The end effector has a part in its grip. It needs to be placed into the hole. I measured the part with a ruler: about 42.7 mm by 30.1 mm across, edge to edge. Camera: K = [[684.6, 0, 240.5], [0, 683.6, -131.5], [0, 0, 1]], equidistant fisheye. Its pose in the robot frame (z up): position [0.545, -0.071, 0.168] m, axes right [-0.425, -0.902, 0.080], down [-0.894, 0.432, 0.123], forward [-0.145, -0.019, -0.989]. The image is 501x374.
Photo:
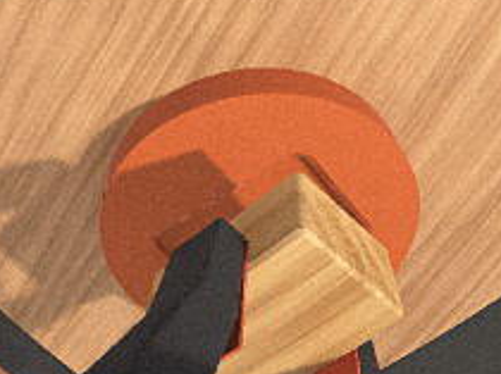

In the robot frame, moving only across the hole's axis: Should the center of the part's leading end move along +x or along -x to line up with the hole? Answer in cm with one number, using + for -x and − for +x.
1.40

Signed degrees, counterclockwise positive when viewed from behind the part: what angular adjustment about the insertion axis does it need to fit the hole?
-8

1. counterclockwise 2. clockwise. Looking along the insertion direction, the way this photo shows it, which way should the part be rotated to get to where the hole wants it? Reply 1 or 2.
2

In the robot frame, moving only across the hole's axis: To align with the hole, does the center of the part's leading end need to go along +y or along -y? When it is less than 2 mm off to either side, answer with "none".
+y

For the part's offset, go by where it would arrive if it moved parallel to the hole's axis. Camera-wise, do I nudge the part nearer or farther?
farther

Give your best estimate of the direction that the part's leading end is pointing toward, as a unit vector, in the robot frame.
[-0.12, -0.08, -0.99]

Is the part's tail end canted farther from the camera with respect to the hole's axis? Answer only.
no
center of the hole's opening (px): (261, 242)
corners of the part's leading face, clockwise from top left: (158, 274), (298, 172), (384, 250), (245, 344)
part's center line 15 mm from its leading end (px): (269, 308)
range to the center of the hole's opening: 18.7 cm
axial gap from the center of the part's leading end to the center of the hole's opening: 2.77 cm
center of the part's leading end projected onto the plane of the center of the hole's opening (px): (257, 197)
